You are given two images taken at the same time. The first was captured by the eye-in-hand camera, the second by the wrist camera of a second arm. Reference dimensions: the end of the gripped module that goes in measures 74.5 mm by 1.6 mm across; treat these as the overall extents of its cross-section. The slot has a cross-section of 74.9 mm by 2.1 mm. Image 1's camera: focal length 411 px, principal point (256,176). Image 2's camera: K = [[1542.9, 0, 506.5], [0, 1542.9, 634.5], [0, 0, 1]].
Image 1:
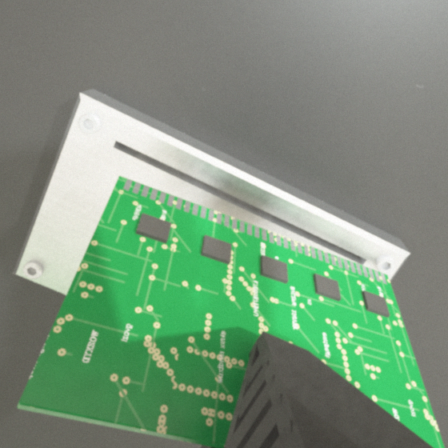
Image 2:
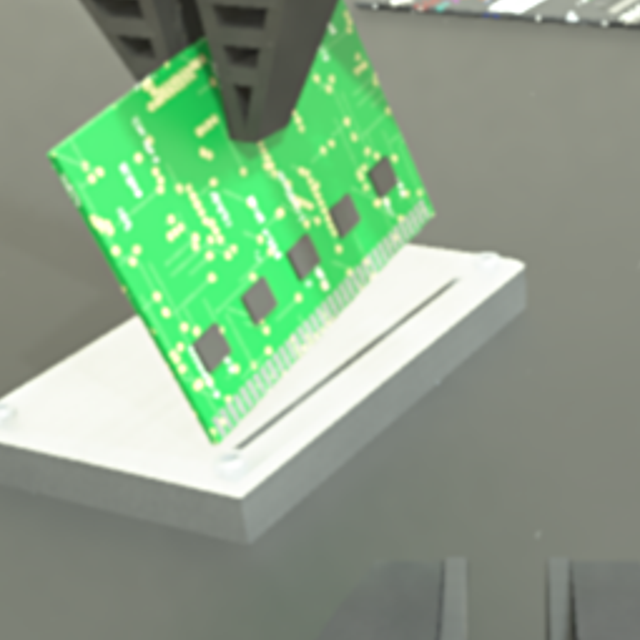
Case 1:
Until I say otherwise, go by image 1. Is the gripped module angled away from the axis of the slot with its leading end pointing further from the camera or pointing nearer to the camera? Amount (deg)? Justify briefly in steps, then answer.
If it were straight, the gripped module would be seen about 26° from end-on
It's seen about 44° from end-on
Its tail end leans 44 - 26 = 18° further from the camera, so its leading end points nearer to the camera
Answer: nearer, 18°
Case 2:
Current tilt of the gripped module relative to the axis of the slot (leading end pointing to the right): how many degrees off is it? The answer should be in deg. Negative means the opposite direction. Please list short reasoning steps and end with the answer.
Leading end at (265,231)
20 mm back along its center line: (267,298)
If it were straight, that would be at (266,274)
The difference has a component of 1.5 px to the right
At about 4.84 px/mm, that's 1.5 / 4.84 = 0.3 mm
Its tail end leans asin(0.3 / 20) = 1° that way, so its leading end points to the left
Answer: -1
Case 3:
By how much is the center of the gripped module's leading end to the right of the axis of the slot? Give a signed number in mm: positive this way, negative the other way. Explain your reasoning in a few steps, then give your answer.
Leading end at (265,231), slot at (245,206)
Gap along the axis ≈ 9.1 mm
Pushed straight in, it lands at (264,216)
Its miss has a component of 19.6 px to the right
Scale that way ≈ 3.72 px/mm
Offset = 19.6 / 3.72 = 5.3 mm
Answer: 5.3
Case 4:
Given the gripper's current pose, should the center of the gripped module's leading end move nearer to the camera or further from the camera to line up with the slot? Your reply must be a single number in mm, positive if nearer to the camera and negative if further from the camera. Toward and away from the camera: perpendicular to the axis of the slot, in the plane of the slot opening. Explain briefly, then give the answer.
Image 1: leading end at (265,231), slot at (245,206)
Image 2: leading end at (333,319), slot at (358,355)
Let g be the gap along the axis, d the offset away from image 1's camera, and s the offset to the right in image 1
s ≈ 5.3 mm
In image 1 it looks 5.9 mm out along the axis: 0.38 g + 0.92 d - 0.06 s = 5.9
In image 2 it looks 6.3 mm out along the axis: 0.91 g + 0.06 d - 0.41 s = 6.3
Solving: g = 9.1 mm, d = 3.0 mm
Answer: 3.0
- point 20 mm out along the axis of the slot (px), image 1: (242,240)
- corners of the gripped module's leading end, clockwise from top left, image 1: (126,177), (382,272), (379,275), (124,182)
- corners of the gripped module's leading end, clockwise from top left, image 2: (424,219), (431,217), (224,439), (217,440)
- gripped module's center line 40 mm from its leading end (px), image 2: (225,98)
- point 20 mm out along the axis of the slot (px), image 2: (346,246)
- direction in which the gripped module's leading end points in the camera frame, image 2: [0.36, 0.76, 0.55]
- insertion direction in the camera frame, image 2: [0.05, 0.82, 0.58]
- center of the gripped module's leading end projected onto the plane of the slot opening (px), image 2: (338,368)
